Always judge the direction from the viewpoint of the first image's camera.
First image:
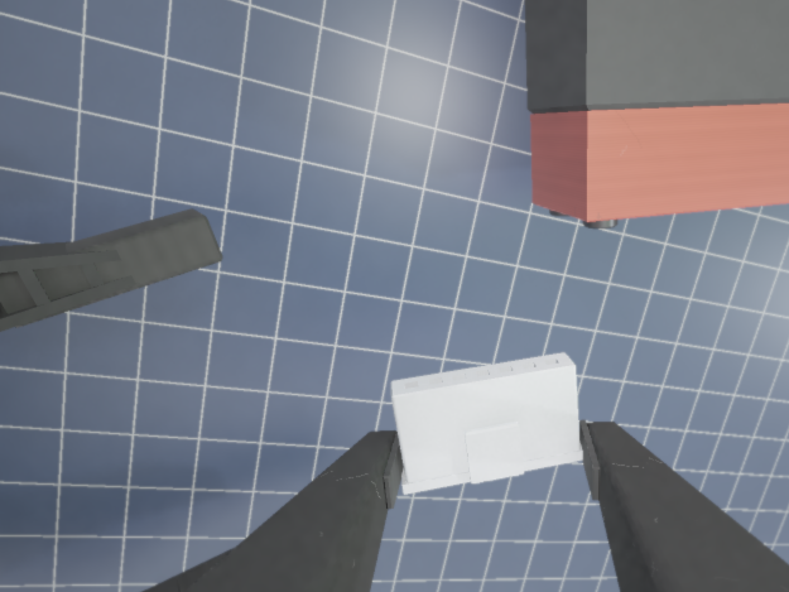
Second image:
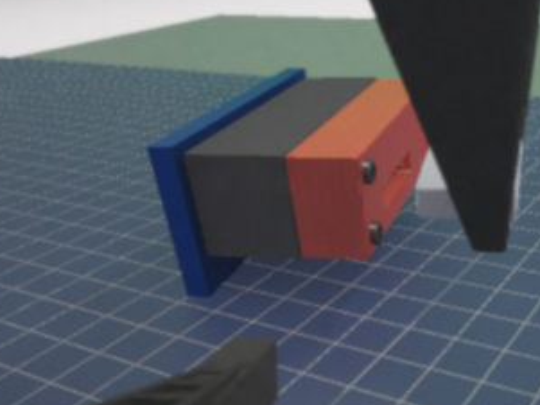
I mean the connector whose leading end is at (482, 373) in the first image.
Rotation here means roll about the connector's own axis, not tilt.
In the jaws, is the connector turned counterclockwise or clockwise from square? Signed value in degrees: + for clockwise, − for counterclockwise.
-10
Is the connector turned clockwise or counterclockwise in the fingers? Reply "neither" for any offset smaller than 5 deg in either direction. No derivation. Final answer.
counterclockwise
